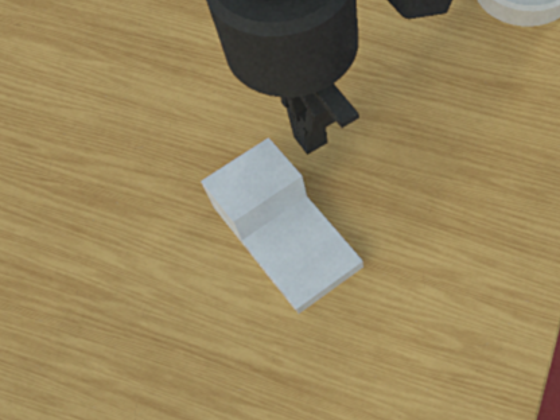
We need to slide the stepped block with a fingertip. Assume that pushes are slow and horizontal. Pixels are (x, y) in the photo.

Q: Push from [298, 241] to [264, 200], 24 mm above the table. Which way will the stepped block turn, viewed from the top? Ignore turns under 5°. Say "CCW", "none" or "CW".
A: none
